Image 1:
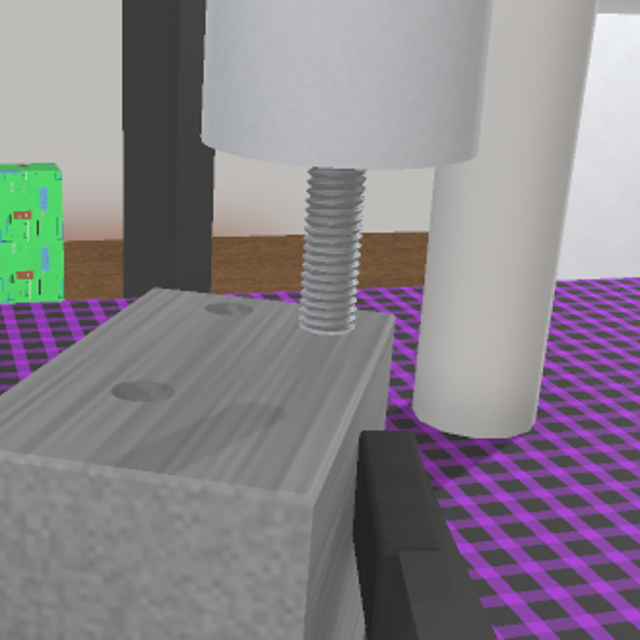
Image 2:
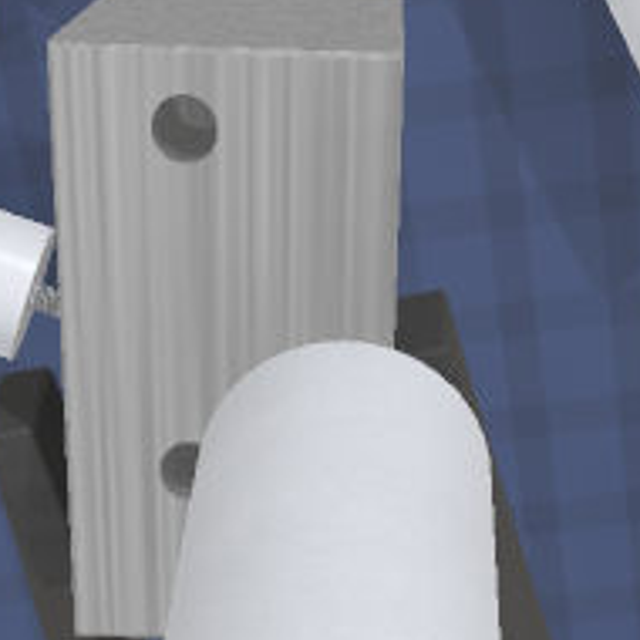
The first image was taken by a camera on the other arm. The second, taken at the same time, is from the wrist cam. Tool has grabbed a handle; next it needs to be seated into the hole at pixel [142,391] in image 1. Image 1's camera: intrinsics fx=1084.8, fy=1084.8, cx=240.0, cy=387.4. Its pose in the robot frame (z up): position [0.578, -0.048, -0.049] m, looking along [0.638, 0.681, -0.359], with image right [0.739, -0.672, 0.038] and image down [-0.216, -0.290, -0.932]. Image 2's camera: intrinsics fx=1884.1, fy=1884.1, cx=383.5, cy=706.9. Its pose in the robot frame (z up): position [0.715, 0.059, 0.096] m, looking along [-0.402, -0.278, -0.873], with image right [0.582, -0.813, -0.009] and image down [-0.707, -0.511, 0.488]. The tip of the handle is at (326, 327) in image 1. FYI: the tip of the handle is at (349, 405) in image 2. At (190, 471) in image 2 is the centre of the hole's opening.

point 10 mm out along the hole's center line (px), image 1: (145, 294)
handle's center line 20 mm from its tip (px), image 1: (339, 133)
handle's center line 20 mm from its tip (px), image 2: (344, 486)
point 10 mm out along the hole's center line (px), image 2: (180, 505)
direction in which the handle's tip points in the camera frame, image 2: [0.01, -0.51, 0.86]
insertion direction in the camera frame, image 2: [0.01, -0.45, 0.89]
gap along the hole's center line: 6.1 mm
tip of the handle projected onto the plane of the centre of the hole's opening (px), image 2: (350, 387)
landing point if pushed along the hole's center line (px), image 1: (322, 382)

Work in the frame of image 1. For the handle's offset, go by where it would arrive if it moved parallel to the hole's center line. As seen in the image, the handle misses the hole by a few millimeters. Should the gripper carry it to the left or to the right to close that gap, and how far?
To the left, 18.5 mm

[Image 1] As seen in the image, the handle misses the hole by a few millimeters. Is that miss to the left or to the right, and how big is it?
To the right, 18.5 mm

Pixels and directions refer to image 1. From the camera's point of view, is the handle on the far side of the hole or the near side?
The far side

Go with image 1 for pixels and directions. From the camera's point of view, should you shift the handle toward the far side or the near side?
The near side

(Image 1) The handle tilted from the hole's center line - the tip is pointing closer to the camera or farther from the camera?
farther

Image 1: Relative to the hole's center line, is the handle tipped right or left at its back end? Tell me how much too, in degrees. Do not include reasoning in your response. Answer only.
1° left

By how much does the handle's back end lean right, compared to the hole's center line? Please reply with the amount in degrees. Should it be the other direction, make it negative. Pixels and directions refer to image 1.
-1

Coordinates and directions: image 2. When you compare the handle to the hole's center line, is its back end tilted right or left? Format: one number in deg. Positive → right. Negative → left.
1

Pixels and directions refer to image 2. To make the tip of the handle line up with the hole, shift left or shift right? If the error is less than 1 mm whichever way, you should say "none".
left

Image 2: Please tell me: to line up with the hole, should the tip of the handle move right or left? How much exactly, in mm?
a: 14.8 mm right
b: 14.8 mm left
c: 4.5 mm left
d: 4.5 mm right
b
